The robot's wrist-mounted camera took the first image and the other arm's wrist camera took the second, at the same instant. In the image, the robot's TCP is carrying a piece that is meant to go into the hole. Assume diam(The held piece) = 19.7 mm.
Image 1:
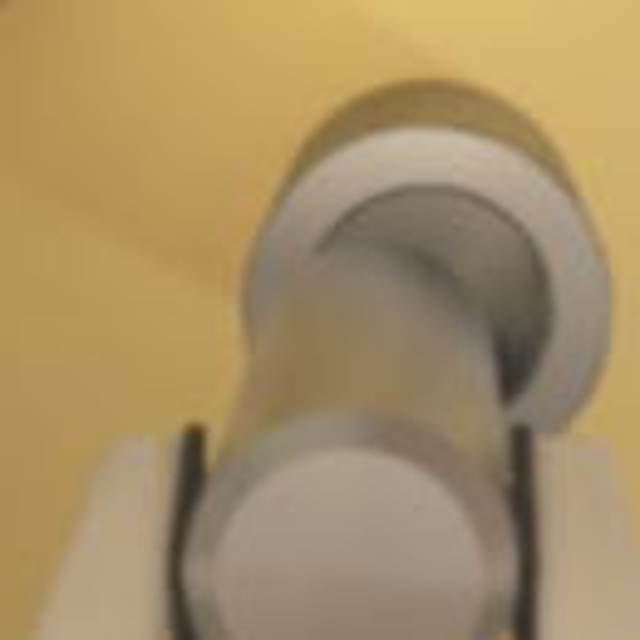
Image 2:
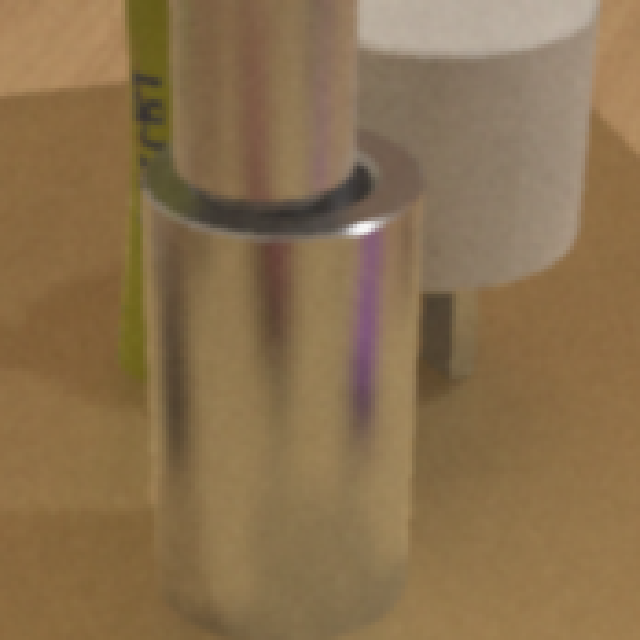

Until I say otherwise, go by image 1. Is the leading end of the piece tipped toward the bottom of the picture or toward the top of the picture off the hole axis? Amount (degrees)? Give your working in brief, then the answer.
Leading end at (375, 351)
50 mm back along its center line: (359, 491)
If it were straight, that would be at (359, 484)
The difference has a component of 6.4 px toward the bottom of the picture
At about 14.75 px/mm, that's 6.4 / 14.75 = 0.4 mm
Its rear end leans asin(0.4 / 50) = 0° that way
=> 0°
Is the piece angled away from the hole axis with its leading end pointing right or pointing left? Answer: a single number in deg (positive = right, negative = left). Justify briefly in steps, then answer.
Leading end at (375, 351)
50 mm back along its center line: (359, 491)
If it were straight, that would be at (359, 484)
The difference has a component of 0.9 px right
At about 15.05 px/mm, that's 0.9 / 15.05 = 0.1 mm
Its rear end leans asin(0.1 / 50) = 0° that way
=> 0
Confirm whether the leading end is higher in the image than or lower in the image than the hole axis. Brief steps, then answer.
Leading end at (375, 351), hole at (427, 310)
Gap along the axis ≈ 1.6 mm
Pushed straight in, it lands at (375, 347)
Its miss has a component of 37.4 px toward the bottom of the picture
Scale that way ≈ 11.59 px/mm
Offset = 37.4 / 11.59 = 3.2 mm
=> lower
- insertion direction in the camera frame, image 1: [0.01, -0.12, 0.99]
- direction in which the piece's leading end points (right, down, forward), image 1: [0.01, -0.13, 0.99]
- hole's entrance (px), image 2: (282, 175)
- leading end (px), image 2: (264, 179)
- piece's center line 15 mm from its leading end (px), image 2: (264, 34)
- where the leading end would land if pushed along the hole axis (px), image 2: (264, 194)
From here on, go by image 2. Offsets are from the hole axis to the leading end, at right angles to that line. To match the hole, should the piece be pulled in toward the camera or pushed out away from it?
Pushed out
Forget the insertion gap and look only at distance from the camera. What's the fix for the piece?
Move it away from the camera.
